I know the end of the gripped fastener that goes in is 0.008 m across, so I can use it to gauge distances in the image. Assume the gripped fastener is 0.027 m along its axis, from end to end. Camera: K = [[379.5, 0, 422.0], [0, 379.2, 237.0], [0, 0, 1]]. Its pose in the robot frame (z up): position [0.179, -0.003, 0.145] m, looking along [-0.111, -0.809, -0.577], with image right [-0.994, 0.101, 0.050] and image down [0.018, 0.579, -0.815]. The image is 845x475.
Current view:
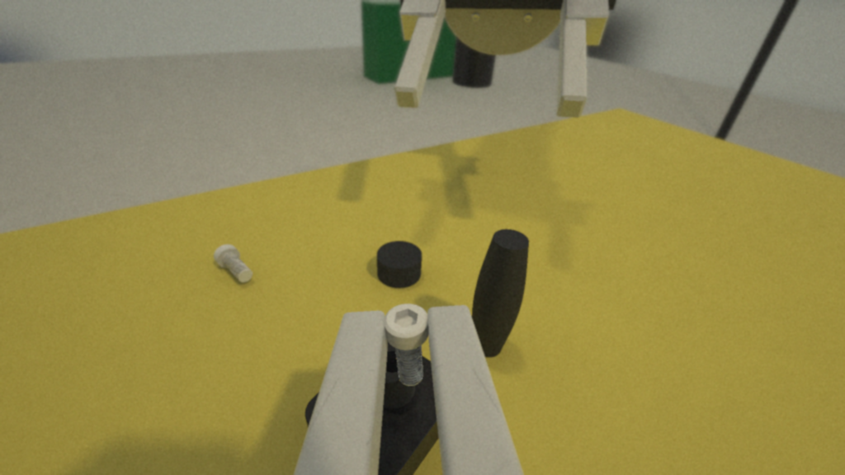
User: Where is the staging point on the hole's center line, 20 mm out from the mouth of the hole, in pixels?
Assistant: (393, 321)

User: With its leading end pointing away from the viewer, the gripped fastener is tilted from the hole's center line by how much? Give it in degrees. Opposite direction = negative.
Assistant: 0

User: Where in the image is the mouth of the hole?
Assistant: (393, 361)

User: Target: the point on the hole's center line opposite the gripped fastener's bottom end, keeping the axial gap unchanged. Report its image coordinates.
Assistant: (393, 350)

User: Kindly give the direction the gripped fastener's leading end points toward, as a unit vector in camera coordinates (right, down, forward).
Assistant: [0.03, 0.81, 0.58]

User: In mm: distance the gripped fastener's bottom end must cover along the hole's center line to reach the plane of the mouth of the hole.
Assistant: 6 mm

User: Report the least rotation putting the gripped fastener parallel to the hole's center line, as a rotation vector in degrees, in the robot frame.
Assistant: [0, -5, 0]

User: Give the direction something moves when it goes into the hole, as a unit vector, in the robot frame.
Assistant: [0.00, 0.00, -1.00]

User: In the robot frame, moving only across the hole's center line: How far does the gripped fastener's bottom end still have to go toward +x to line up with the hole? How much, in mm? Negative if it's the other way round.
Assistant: 5

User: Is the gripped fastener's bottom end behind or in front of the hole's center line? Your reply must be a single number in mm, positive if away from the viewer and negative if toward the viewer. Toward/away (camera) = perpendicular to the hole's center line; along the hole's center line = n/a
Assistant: -10

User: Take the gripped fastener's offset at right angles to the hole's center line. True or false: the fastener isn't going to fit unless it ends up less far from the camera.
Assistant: False

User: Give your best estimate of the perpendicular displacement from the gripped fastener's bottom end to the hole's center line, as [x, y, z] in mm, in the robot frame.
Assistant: [5.2, -10.0, 0.0]

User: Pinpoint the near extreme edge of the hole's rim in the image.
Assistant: (392, 372)

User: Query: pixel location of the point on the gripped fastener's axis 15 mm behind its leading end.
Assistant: (408, 345)

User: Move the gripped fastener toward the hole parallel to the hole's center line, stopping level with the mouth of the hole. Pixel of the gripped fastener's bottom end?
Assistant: (410, 386)

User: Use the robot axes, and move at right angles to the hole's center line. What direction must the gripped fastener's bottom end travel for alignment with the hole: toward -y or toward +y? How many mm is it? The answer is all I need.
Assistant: 10 mm -y

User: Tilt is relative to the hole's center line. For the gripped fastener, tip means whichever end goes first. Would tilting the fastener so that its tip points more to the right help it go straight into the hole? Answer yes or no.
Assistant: no

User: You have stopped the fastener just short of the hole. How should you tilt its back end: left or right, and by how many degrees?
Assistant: Right, 5°

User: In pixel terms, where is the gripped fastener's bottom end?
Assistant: (410, 375)

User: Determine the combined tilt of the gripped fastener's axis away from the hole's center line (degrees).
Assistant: 5
